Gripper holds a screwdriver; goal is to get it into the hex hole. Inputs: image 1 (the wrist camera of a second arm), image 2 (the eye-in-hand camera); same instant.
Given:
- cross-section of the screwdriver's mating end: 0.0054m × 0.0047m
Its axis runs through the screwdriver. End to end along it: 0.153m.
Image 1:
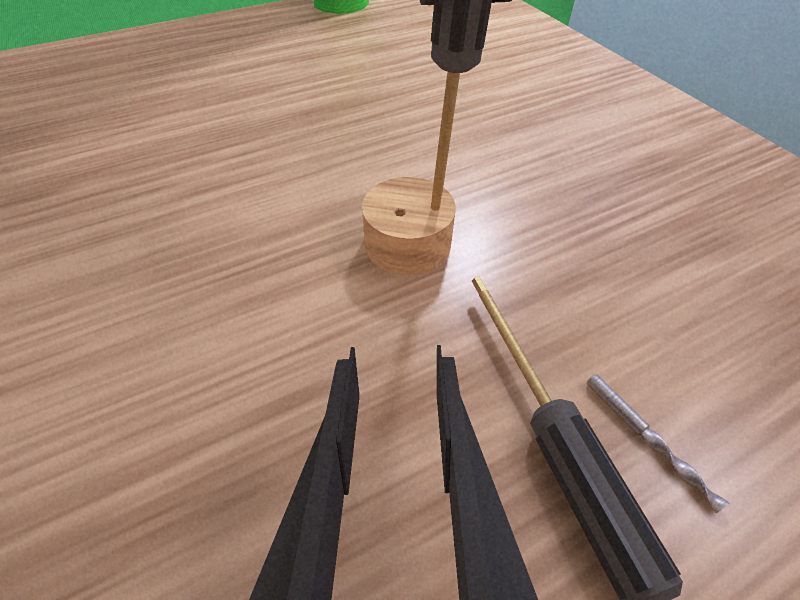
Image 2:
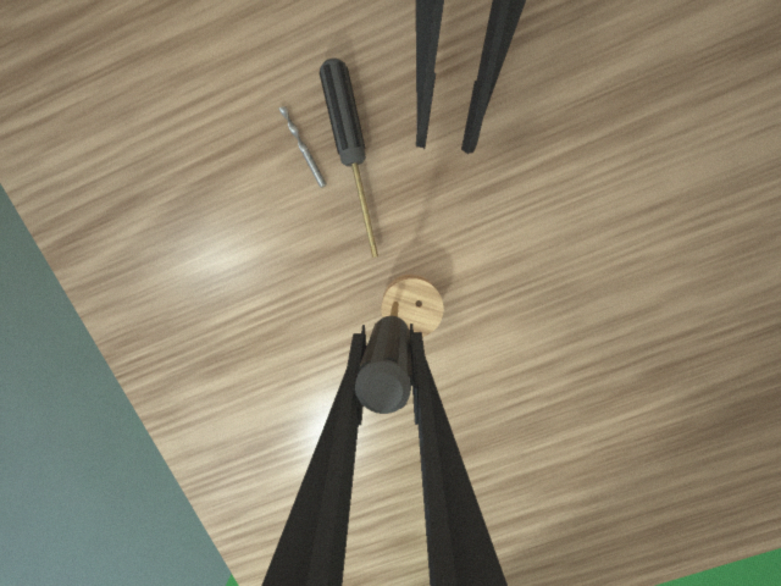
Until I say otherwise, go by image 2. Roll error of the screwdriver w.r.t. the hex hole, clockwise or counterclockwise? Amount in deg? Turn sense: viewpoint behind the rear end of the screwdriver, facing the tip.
Can't tell exactly from this view: probably between 16° counterclockwise and 52° counterclockwise. A closer look or another angle would help.
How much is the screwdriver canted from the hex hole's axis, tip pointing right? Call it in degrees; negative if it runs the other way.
2
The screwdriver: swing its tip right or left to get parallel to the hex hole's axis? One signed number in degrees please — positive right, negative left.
-2
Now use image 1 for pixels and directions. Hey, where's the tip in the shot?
(435, 208)
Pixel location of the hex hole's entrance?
(400, 212)
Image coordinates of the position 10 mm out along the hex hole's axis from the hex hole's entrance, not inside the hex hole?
(400, 197)
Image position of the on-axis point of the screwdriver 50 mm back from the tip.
(446, 124)
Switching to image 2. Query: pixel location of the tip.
(395, 304)
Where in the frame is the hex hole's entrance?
(419, 303)
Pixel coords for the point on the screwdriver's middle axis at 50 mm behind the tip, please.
(393, 319)
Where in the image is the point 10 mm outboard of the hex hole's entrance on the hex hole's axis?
(419, 306)
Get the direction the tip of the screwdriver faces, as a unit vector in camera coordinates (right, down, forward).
[0.05, -0.17, 0.98]
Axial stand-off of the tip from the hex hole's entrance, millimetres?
1 mm
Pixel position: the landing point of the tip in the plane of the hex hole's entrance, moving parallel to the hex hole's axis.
(395, 303)
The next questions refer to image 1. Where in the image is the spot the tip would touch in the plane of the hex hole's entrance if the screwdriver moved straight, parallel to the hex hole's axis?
(435, 209)
